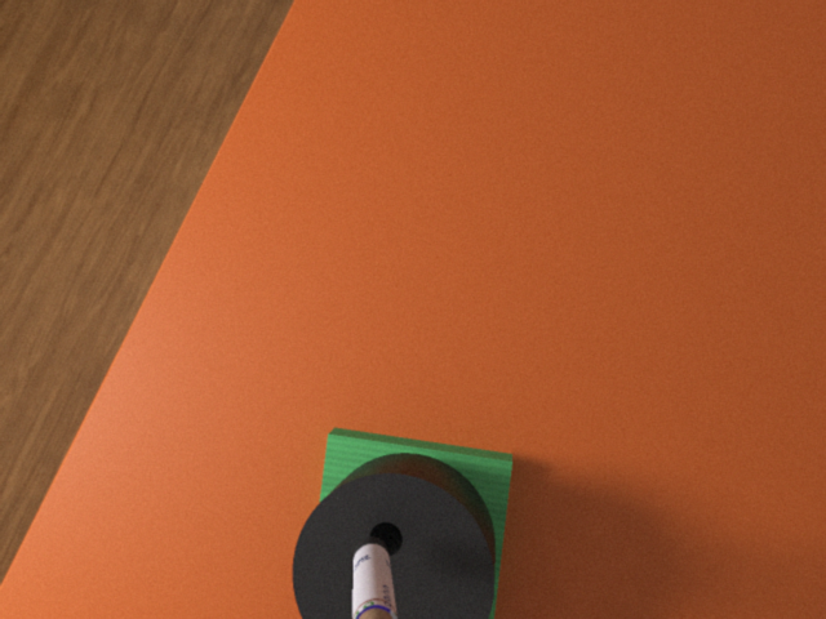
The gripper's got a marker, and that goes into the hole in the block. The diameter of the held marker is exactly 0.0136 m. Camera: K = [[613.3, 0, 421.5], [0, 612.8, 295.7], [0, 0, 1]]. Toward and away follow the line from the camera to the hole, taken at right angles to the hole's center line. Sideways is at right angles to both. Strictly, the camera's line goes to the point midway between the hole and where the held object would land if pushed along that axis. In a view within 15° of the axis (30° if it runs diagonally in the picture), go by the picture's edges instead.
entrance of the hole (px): x=385, y=539
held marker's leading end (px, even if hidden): x=371, y=553
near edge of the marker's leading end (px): x=378, y=540
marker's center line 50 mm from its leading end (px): x=374, y=614
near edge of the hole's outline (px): x=394, y=524
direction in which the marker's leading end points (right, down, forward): [-0.11, 0.04, 0.99]
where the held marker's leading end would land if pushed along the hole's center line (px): x=377, y=542

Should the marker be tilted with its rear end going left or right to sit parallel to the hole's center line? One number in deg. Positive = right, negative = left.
-12

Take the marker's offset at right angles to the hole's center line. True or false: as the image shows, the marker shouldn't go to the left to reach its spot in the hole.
True

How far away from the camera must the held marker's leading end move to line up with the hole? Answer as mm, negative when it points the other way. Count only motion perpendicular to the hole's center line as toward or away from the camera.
-3.0

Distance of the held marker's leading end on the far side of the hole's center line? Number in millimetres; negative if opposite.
3.0
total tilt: 13°
